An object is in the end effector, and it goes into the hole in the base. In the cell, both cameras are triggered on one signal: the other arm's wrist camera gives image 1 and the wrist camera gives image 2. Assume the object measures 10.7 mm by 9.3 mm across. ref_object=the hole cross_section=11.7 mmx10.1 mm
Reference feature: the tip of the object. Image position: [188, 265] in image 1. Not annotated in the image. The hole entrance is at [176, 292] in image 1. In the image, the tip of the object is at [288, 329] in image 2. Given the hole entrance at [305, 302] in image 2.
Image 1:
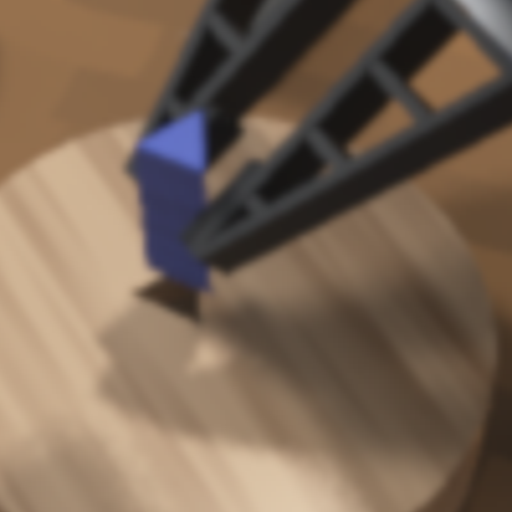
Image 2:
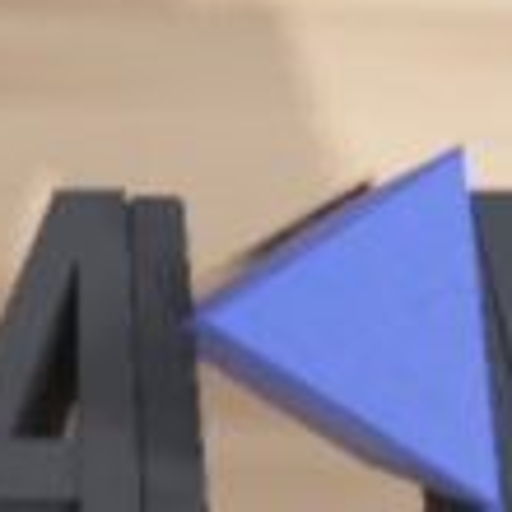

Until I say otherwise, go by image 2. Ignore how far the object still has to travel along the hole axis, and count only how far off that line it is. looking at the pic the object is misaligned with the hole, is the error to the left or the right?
to the left

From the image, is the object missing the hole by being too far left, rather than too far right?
Yes

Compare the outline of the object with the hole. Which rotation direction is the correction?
Clockwise

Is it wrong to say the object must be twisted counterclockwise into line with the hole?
Yes

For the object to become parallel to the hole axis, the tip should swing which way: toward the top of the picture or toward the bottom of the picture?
Up

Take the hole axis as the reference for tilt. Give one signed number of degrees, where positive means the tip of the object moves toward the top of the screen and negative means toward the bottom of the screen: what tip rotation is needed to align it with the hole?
3.0

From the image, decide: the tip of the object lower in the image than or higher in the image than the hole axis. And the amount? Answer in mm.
0.9 mm lower

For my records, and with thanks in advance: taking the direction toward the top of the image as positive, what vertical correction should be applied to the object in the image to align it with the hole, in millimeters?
+0.9 mm
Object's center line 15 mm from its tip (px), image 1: [184, 201]
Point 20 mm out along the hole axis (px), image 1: [176, 204]
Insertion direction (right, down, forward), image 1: [0.01, 0.50, 0.86]
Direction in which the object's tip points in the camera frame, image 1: [0.05, 0.48, 0.88]
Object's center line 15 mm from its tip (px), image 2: [332, 325]
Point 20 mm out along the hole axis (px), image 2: [370, 319]
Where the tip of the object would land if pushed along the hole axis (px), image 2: [269, 322]
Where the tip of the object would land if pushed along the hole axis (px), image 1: [188, 297]
